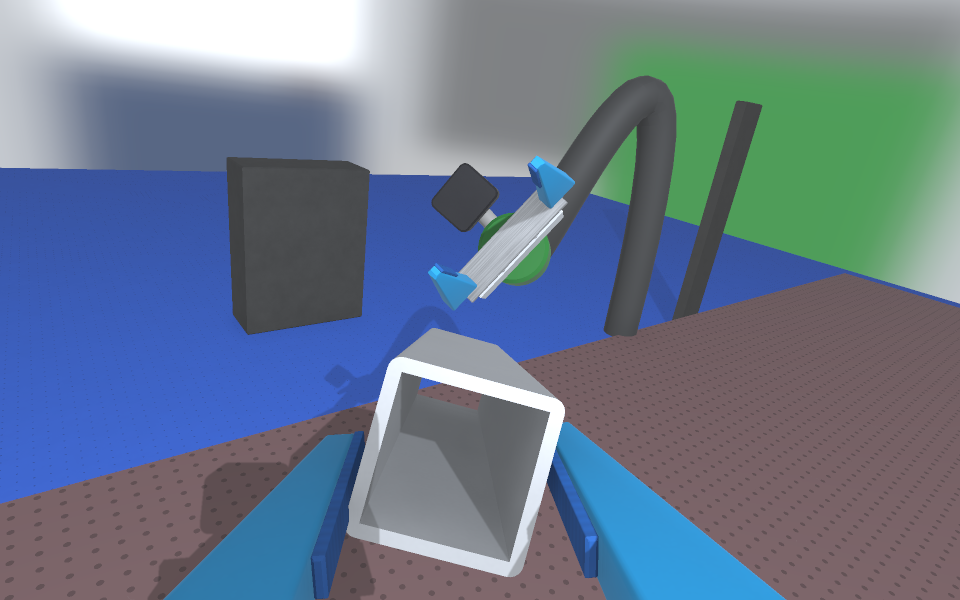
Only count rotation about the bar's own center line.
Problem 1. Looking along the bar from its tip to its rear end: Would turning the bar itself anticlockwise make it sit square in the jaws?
no
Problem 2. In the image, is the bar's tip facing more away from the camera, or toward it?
away
